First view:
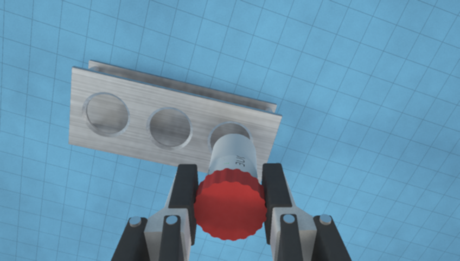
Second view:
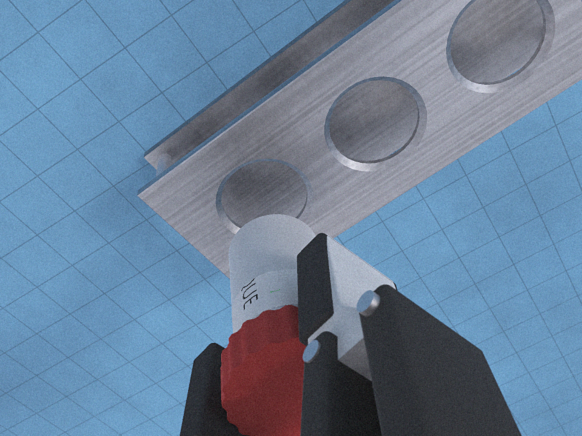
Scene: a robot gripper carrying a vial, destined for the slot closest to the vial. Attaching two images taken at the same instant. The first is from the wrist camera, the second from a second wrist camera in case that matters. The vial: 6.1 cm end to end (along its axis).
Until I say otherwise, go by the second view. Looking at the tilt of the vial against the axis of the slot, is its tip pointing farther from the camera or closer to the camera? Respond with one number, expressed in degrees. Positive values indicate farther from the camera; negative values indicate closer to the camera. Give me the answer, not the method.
3.6
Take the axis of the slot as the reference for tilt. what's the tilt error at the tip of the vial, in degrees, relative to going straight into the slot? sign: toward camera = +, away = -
-3.6°
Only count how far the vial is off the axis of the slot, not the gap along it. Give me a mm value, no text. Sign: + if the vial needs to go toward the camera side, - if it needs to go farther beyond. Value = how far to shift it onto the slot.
4.2
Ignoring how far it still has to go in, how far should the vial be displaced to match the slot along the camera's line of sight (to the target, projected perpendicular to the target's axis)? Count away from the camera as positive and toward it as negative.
-4.2 mm
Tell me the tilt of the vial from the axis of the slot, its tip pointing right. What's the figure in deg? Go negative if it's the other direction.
-0.9
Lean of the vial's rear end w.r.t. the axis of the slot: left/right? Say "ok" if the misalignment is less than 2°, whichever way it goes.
ok
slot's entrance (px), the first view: (230, 142)
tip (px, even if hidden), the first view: (234, 152)
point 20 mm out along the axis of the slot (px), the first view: (230, 155)
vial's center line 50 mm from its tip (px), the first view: (230, 199)
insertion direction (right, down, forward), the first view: [-0.01, -0.38, 0.93]
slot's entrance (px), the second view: (265, 201)
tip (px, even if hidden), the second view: (273, 251)
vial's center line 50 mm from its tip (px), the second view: (292, 363)
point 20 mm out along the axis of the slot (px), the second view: (269, 236)
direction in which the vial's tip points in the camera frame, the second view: [-0.12, -0.51, 0.85]
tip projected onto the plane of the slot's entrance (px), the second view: (268, 211)
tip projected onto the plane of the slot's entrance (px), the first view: (233, 138)
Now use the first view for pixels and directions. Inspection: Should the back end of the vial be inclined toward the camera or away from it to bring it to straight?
The back end should be inclined 1.9° toward the camera.
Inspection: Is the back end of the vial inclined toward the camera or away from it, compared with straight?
The back end is inclined 1.9° away from the camera.
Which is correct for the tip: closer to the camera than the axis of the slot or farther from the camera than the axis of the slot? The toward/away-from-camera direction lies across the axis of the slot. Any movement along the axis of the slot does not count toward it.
closer
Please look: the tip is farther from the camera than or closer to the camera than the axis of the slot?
closer
